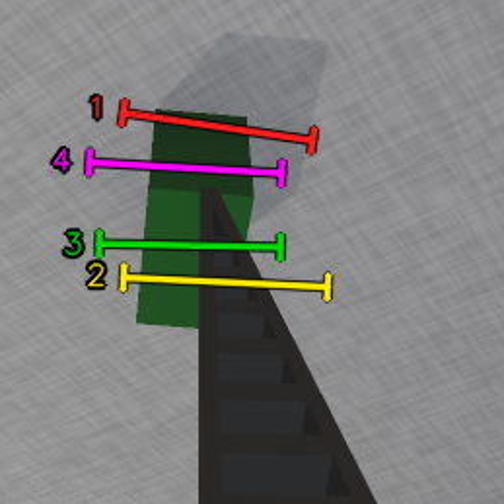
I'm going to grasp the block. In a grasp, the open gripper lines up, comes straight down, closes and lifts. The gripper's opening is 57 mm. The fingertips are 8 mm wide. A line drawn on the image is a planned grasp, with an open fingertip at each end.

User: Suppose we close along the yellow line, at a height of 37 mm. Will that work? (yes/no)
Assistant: no
